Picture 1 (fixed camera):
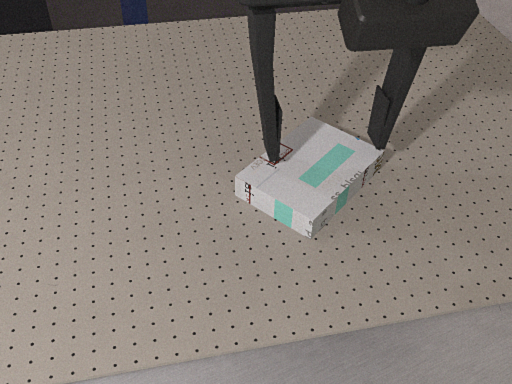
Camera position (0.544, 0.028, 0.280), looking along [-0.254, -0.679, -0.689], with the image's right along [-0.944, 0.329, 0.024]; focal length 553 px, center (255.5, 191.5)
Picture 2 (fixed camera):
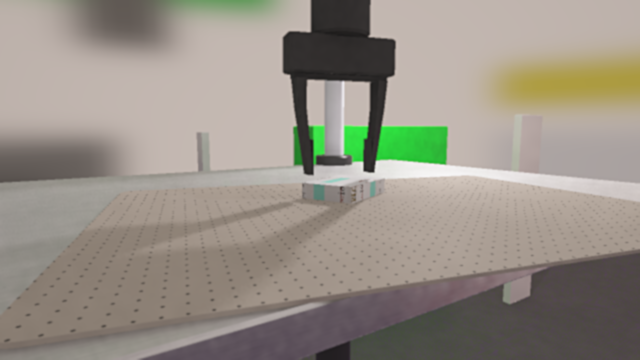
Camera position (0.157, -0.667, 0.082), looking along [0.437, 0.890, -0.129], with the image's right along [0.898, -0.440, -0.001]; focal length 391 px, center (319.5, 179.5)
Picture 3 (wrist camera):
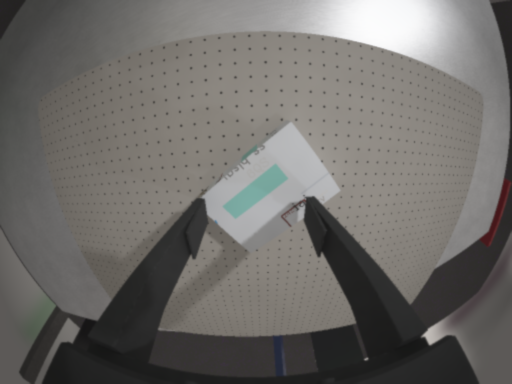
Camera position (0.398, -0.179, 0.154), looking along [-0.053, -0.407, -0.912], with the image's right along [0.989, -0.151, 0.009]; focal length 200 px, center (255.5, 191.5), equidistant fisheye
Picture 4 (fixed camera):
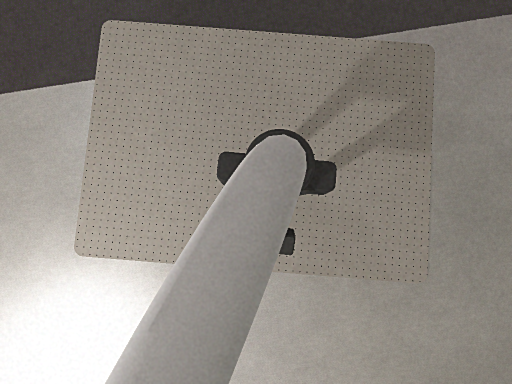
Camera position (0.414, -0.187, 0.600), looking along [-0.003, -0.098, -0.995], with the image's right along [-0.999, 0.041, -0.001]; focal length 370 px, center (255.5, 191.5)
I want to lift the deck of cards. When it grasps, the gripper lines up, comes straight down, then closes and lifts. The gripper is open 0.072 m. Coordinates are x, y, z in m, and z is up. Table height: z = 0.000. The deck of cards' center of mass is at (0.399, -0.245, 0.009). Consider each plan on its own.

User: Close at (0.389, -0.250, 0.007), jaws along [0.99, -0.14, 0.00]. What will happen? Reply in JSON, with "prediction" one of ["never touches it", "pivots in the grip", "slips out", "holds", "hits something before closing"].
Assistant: {"prediction": "hits something before closing"}

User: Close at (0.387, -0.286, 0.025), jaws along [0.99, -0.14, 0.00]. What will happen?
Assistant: The fingers miss it, and close on air.
